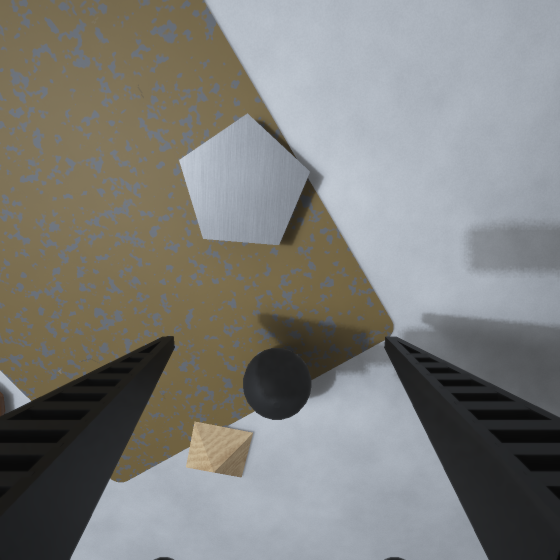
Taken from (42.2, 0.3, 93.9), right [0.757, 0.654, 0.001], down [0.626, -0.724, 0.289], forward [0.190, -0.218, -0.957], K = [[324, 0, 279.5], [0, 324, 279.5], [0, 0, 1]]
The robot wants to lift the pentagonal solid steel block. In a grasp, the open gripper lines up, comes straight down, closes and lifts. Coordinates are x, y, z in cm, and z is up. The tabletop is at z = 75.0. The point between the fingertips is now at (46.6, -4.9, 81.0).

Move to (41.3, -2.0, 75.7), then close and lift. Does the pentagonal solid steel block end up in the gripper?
Yes

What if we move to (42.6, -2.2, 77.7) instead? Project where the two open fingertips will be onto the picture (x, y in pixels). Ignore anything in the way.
(160, 226) and (347, 226)

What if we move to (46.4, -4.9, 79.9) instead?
(178, 328) and (374, 328)

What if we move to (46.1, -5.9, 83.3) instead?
(127, 381) and (373, 381)

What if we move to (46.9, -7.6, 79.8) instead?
(154, 372) and (340, 372)

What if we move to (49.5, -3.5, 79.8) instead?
(248, 346) and (439, 346)

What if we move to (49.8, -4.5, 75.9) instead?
(246, 329) and (398, 329)

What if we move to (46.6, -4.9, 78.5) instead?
(189, 318) and (369, 318)
